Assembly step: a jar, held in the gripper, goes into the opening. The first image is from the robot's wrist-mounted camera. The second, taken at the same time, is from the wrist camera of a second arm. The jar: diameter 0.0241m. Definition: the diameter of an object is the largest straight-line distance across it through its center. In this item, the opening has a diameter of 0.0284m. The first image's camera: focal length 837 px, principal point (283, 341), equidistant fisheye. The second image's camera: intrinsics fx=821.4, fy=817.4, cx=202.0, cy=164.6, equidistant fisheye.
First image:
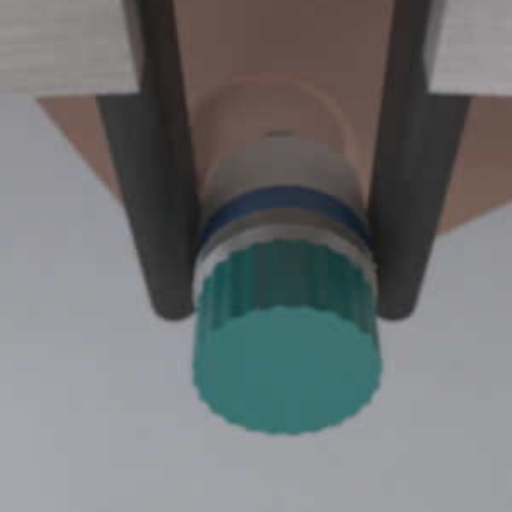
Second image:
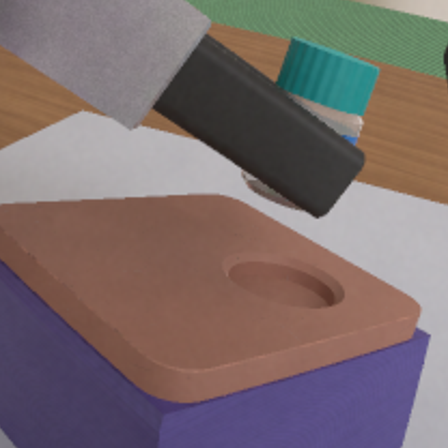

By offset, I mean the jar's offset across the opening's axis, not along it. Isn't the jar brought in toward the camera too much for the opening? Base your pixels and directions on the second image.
No
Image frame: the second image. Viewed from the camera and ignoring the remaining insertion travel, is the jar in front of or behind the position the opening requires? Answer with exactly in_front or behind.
behind
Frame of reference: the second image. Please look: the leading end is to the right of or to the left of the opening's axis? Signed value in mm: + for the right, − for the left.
-6
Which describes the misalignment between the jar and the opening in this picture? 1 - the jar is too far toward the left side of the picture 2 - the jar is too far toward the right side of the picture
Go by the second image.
1
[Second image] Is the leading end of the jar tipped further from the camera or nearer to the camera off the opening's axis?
nearer
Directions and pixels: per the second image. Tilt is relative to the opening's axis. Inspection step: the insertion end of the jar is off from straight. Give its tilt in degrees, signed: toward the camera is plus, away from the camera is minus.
3°
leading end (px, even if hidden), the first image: (282, 191)
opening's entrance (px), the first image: (265, 158)
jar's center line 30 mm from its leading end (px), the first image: (286, 329)
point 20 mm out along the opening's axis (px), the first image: (263, 215)
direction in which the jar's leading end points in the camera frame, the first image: [-0.02, -0.71, 0.70]
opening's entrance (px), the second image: (284, 278)
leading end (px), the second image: (283, 195)
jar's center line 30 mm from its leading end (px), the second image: (325, 83)
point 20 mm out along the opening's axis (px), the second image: (304, 206)
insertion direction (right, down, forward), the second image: [-0.22, 0.94, 0.27]
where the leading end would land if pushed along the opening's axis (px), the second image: (263, 271)
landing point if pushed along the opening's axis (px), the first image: (282, 133)
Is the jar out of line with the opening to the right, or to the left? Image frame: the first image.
right
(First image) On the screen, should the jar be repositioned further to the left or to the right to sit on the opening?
It should be repositioned further to the left.
